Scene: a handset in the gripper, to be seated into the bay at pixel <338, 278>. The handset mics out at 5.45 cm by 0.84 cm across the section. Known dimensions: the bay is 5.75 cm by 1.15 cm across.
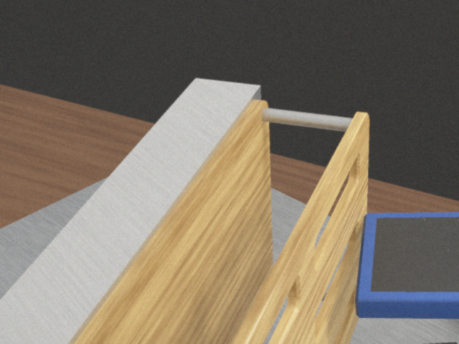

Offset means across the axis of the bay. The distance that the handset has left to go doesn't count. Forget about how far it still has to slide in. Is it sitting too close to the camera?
No
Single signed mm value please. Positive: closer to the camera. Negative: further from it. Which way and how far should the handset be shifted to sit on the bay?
9.5
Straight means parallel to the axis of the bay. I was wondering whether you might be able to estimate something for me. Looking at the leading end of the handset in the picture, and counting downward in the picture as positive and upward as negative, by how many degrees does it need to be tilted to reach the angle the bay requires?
-10°
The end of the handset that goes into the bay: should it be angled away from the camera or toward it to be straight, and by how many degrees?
Away from the camera, 5°
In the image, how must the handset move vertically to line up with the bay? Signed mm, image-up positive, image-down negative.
-6.9 mm
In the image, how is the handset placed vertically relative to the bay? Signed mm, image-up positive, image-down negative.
+6.9 mm
